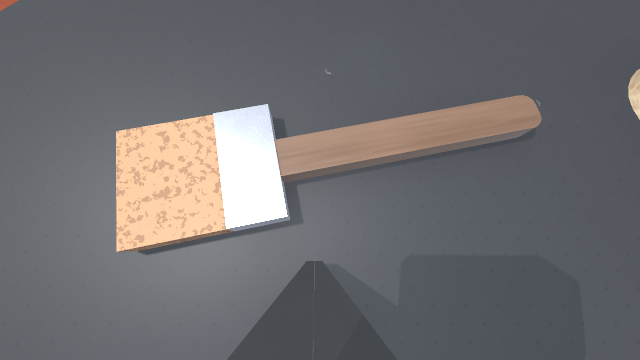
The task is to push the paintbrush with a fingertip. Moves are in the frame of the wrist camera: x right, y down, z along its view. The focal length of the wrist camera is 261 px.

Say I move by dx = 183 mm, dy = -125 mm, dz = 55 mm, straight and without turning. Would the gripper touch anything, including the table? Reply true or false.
true

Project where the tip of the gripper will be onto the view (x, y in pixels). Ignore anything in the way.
(606, 47)
